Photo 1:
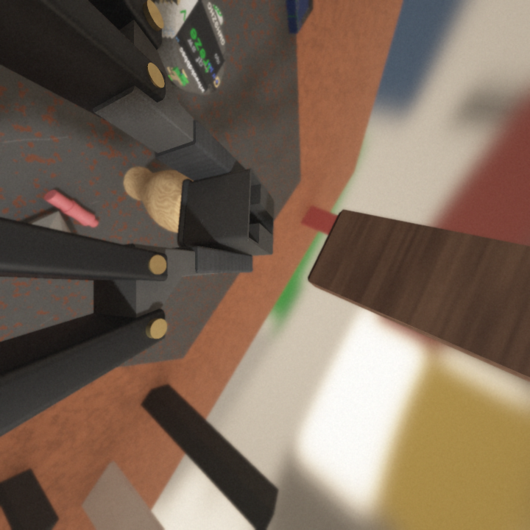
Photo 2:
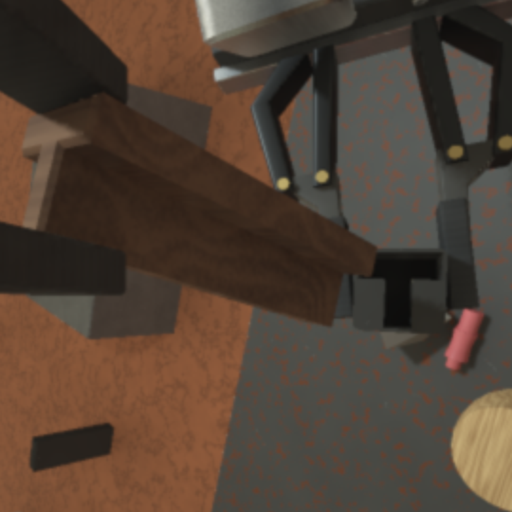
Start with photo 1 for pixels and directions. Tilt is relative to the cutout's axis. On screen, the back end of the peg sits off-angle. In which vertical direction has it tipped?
Down
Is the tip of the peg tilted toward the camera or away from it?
away
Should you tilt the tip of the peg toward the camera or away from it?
toward
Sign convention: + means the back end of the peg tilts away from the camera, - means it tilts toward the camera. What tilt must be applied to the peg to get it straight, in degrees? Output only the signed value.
+17
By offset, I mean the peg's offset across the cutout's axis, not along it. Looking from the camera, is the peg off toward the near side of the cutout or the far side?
Near side
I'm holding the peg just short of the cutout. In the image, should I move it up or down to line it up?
up
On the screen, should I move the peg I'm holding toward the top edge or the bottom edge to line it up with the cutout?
top
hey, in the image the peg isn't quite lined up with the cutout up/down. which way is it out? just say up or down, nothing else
down
